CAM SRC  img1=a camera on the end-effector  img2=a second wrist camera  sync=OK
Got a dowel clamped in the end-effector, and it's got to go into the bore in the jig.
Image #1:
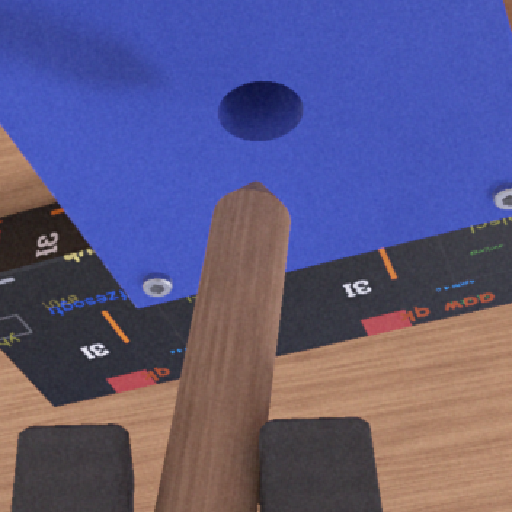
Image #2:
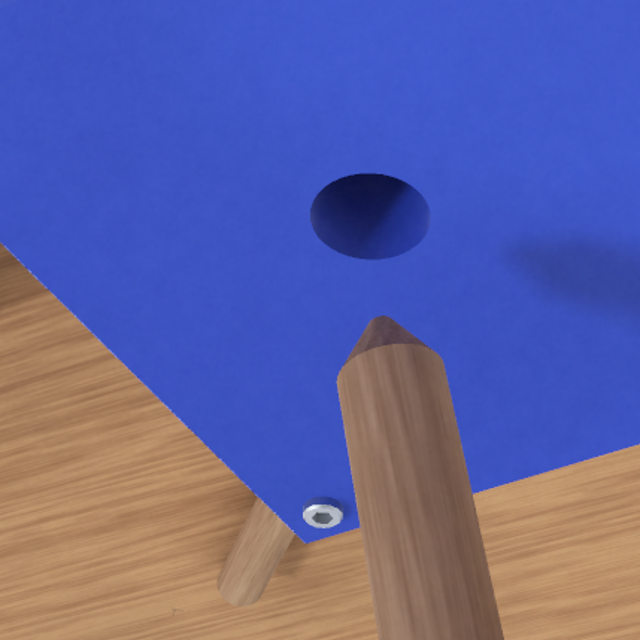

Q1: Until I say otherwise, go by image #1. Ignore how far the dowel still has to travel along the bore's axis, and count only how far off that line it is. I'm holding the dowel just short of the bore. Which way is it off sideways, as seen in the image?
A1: Left.
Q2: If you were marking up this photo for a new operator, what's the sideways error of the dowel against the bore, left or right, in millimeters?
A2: Left, 1.2 mm
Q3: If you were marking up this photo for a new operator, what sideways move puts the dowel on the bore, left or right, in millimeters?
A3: Right, 1.2 mm
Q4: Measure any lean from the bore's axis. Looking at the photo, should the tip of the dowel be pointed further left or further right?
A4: It should be pointed further left.
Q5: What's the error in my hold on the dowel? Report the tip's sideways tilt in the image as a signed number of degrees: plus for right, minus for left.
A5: 9°
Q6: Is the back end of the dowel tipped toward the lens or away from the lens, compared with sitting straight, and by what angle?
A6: Toward the lens, 9°
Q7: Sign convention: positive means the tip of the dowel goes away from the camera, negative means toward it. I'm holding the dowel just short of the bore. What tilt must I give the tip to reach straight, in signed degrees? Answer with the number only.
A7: -9
